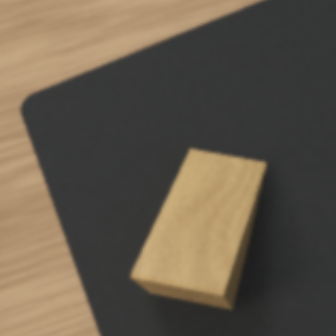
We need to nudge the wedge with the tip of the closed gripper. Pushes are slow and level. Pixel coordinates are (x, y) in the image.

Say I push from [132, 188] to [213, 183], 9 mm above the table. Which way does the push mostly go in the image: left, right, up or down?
right

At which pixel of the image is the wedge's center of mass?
[201, 239]

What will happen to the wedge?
It slides, and turns clockwise by about 40° (seen from above).
